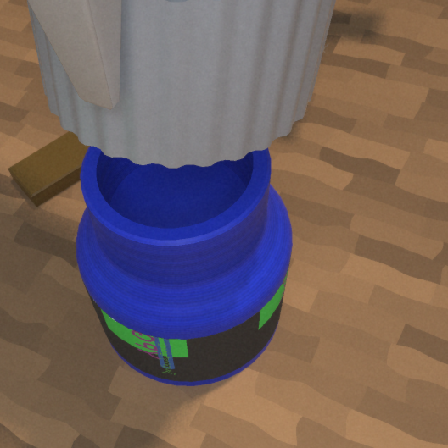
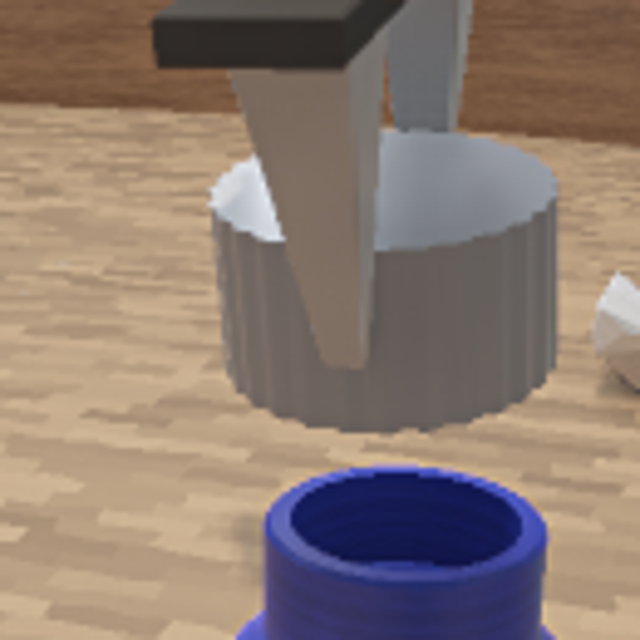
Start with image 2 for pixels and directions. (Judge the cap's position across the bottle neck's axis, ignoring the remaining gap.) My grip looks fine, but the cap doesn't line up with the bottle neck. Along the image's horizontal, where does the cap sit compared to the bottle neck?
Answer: To the left of it.
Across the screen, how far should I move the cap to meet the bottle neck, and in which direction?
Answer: 3.3 mm to the right
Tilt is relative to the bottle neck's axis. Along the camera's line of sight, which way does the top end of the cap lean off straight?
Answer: Toward the camera
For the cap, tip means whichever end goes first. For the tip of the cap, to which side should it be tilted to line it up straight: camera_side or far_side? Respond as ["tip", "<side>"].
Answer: ["tip", "camera_side"]
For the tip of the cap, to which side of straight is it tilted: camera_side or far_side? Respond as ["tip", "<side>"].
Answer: ["tip", "far_side"]
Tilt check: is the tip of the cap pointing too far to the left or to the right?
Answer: right
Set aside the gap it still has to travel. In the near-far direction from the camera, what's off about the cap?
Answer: It's too far from the camera.
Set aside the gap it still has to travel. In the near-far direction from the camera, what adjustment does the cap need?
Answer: Move it nearer the camera.
